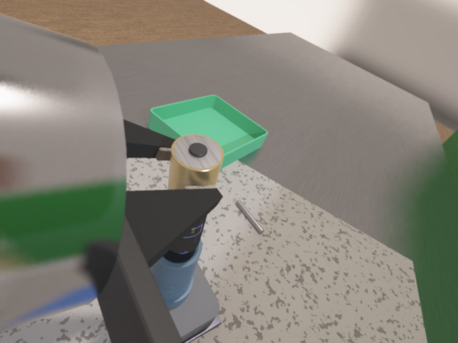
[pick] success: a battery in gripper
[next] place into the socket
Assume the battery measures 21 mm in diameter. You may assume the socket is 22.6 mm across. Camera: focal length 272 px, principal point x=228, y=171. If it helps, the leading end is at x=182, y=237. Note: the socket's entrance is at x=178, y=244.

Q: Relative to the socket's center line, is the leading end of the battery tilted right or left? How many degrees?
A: 2 deg right
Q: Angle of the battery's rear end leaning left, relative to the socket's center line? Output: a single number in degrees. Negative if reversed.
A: 2
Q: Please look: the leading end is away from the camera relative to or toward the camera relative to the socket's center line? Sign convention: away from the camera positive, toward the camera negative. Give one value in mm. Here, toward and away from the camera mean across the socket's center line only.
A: -1.6
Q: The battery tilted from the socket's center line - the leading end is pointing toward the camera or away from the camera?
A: Away
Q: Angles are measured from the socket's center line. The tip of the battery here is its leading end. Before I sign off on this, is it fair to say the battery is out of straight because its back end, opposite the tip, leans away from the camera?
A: No
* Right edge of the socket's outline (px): x=196, y=248
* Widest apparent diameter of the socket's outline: 37 px
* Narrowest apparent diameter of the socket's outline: 33 px
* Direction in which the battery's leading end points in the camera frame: [-0.21, 0.66, 0.72]
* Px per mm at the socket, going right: 1.6
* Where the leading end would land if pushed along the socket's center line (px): x=179, y=247
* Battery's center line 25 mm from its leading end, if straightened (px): x=188, y=210
